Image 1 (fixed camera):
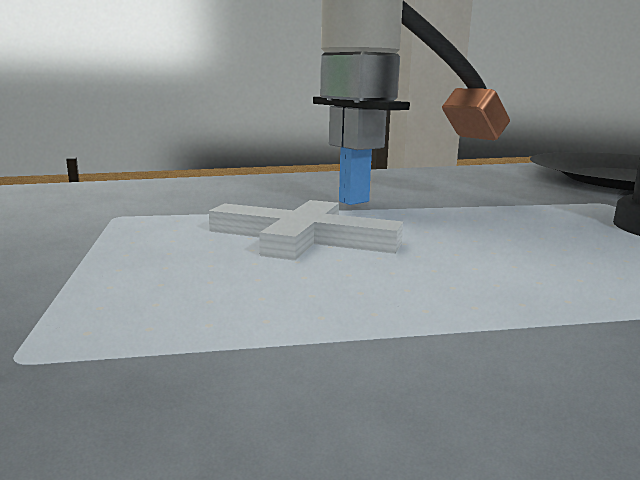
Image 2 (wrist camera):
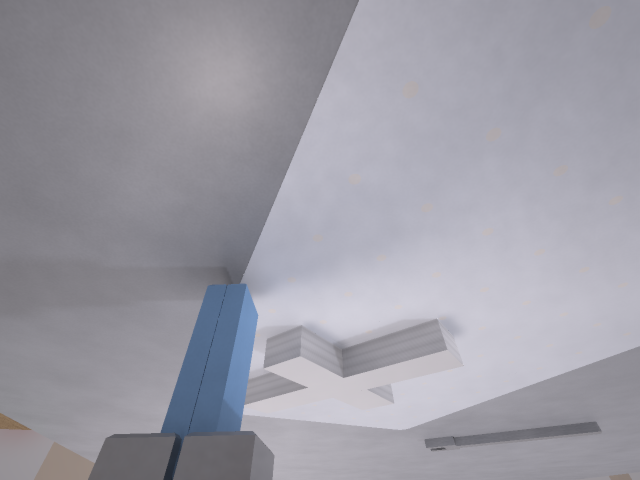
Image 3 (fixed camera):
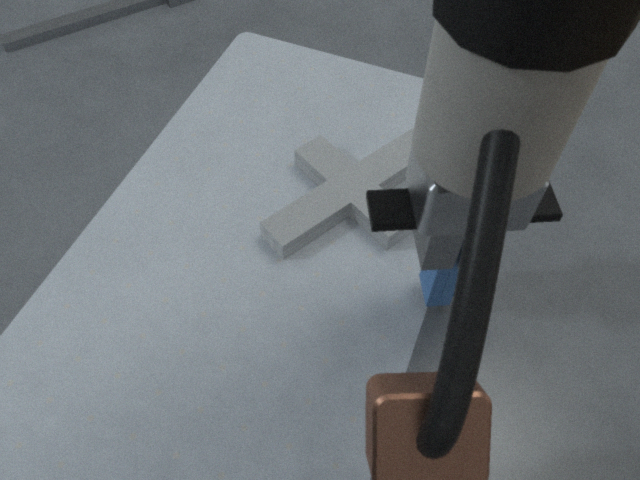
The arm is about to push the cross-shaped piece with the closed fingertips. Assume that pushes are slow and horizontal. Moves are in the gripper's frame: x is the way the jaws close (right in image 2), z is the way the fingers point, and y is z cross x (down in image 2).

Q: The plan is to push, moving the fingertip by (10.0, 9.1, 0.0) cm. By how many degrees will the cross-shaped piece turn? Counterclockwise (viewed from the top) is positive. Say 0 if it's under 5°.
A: -52
